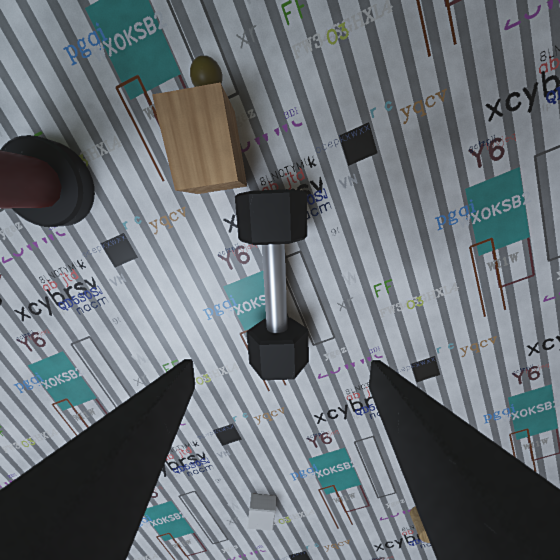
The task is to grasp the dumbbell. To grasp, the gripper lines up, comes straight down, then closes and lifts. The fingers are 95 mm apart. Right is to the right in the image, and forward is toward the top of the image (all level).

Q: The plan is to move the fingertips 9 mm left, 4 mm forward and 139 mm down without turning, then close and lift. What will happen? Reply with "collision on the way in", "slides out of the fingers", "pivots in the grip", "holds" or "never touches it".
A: slides out of the fingers

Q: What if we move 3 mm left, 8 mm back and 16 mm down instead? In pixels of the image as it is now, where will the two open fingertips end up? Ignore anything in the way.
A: [198, 366] and [354, 367]

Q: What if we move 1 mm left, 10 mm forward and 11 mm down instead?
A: [198, 345] and [364, 346]
